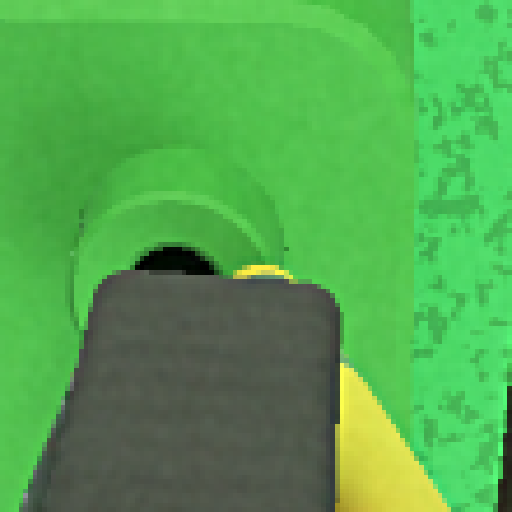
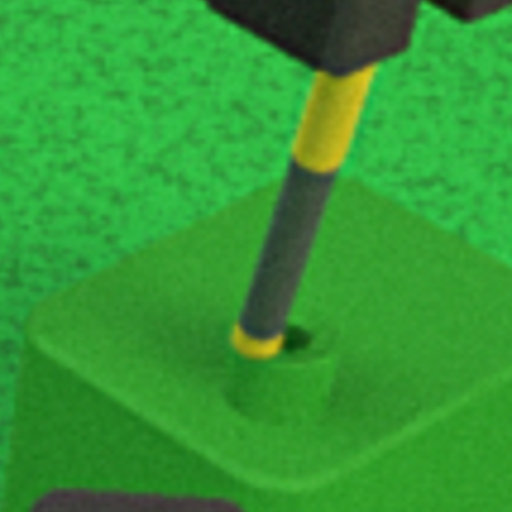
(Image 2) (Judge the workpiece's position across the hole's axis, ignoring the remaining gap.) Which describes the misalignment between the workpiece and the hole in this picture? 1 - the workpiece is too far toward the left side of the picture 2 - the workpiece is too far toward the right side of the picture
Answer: 1
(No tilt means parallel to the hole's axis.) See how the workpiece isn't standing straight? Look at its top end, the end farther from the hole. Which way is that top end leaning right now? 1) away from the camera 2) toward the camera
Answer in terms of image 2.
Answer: 2
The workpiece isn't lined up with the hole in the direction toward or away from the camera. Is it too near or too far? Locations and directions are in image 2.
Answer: Too near
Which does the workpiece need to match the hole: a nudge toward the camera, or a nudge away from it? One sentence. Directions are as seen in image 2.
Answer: It needs a nudge away from the camera.
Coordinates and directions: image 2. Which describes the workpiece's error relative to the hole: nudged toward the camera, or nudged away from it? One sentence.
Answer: It's nudged toward the camera.
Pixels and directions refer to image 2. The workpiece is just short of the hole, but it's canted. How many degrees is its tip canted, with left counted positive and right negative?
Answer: +5°
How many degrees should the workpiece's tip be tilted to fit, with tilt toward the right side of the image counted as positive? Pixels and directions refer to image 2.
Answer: 5°
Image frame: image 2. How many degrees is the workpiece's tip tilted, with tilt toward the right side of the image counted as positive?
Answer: -5°
